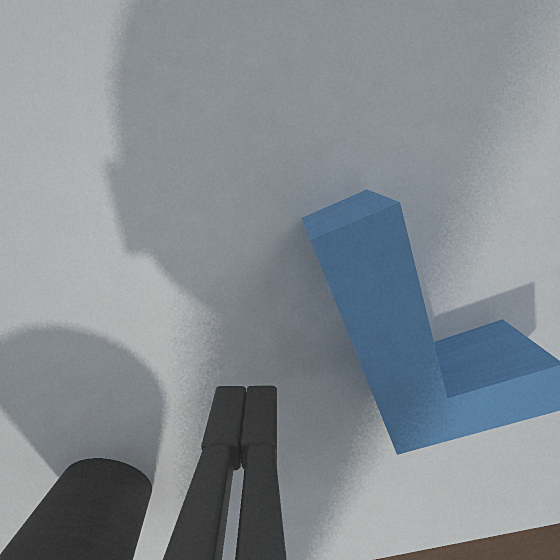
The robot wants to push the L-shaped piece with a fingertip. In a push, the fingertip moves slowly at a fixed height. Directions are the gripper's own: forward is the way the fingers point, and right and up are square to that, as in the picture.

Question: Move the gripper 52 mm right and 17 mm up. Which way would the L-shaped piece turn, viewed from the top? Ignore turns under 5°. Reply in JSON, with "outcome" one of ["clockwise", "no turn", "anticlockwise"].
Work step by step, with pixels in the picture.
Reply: The push goes from [247, 397] to [404, 358].
In the picture, it goes mostly right.
The center of mass is at [412, 346]. Projected to the push's height, it's at [416, 352].
The push's line passes through the center of mass.
Pushing right, through the center of mass, slides it with almost no turn.
Answer: {"outcome": "no turn"}

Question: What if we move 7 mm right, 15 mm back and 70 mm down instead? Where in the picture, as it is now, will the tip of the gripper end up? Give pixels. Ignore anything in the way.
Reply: [267, 551]

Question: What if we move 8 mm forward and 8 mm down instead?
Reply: [250, 395]

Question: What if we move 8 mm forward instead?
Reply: [249, 380]

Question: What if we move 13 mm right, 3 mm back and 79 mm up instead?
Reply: [289, 147]

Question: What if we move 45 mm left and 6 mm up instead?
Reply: [111, 386]
